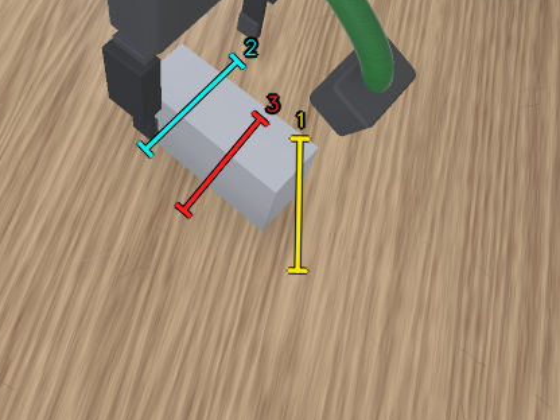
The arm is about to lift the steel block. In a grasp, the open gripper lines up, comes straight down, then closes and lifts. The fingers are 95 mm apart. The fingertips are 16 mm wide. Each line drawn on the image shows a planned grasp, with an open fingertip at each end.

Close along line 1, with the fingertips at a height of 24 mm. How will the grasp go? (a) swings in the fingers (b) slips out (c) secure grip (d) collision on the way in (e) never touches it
b
